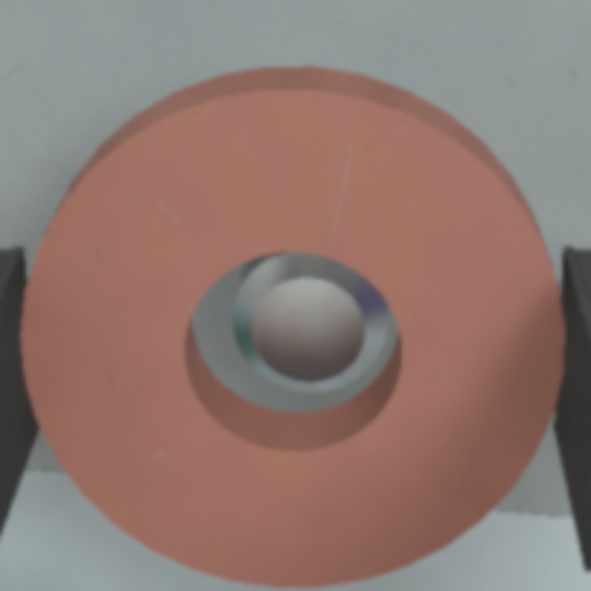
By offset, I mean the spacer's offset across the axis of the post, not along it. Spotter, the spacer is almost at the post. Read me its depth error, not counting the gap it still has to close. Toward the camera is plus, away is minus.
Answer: +3.7 mm

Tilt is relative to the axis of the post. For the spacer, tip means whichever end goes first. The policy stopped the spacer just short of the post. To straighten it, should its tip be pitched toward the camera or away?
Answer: Its tip should be pitched toward the camera.

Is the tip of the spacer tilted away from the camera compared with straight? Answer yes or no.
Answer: yes

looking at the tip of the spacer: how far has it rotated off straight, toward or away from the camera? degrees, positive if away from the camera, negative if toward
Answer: +2°

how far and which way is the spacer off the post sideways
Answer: 1.2 mm left

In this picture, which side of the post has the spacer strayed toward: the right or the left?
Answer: It has strayed toward the left.

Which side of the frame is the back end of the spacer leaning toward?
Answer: Right

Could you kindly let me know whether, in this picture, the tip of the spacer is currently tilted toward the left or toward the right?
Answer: The tip is tilted toward the left.
